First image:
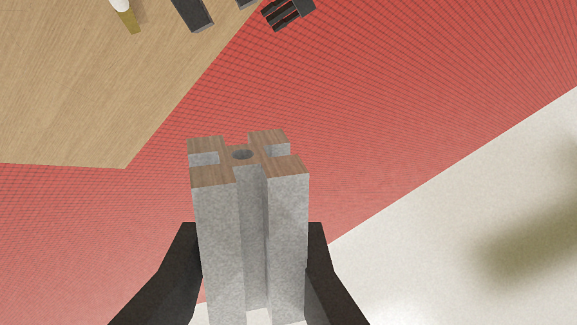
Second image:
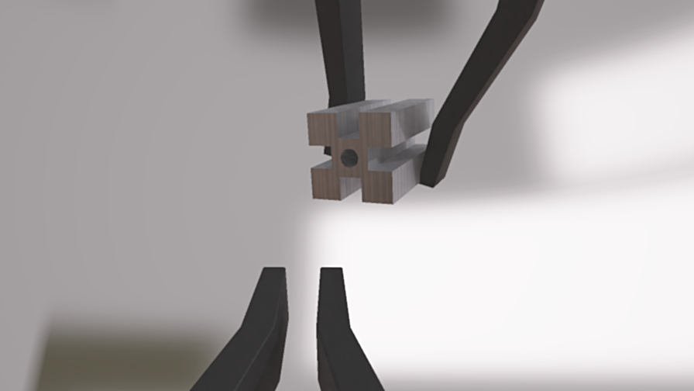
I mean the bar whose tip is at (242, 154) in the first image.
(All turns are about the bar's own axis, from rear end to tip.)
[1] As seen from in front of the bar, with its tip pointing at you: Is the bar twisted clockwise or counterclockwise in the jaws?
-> counterclockwise
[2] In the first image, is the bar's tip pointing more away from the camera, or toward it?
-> toward
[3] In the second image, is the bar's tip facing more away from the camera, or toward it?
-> toward
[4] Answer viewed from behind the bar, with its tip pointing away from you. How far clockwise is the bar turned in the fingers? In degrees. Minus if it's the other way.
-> 14
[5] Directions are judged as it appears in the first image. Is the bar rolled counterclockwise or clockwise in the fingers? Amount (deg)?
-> counterclockwise, 14°
